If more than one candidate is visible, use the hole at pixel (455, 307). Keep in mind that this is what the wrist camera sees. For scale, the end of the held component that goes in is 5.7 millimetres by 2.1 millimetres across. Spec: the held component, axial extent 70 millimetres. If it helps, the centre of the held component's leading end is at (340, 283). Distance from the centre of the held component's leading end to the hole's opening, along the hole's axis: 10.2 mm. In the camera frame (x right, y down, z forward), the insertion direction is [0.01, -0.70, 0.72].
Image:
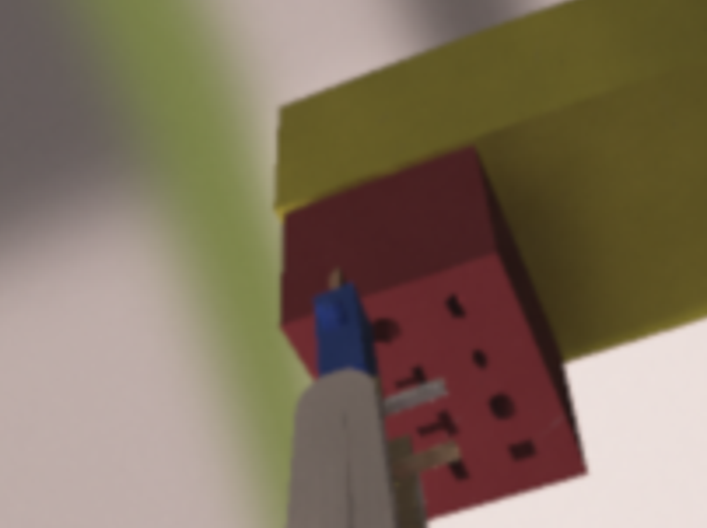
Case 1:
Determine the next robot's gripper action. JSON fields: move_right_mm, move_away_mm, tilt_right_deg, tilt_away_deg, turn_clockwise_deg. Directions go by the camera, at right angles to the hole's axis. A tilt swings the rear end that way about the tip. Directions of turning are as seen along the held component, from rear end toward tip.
{"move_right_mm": 19.9, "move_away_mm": 16.2, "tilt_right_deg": -3, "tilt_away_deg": 16, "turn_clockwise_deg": -2}
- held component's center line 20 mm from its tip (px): (345, 333)
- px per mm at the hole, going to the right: 5.4
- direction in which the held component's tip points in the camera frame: [-0.01, -0.46, 0.89]
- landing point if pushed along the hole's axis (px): (339, 247)
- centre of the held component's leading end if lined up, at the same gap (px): (460, 344)
